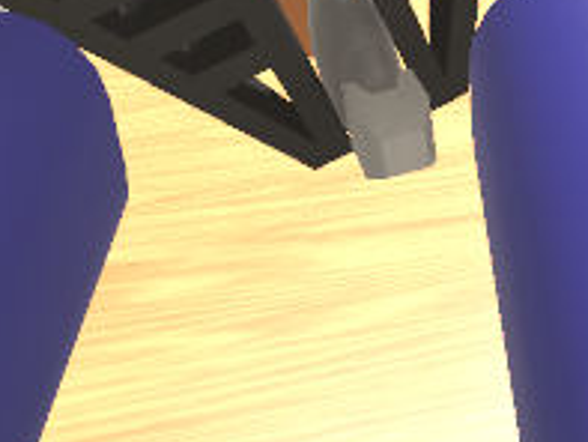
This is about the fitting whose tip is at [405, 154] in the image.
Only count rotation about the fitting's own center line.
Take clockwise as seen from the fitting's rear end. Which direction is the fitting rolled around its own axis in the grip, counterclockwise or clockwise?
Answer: counterclockwise

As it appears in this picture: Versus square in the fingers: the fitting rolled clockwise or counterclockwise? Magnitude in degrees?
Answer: clockwise, 15.8 degrees

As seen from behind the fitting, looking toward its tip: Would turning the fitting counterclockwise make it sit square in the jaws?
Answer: no

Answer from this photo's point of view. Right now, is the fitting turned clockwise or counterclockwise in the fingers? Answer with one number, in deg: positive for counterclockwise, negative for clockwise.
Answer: -15.8

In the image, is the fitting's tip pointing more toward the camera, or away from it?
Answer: toward
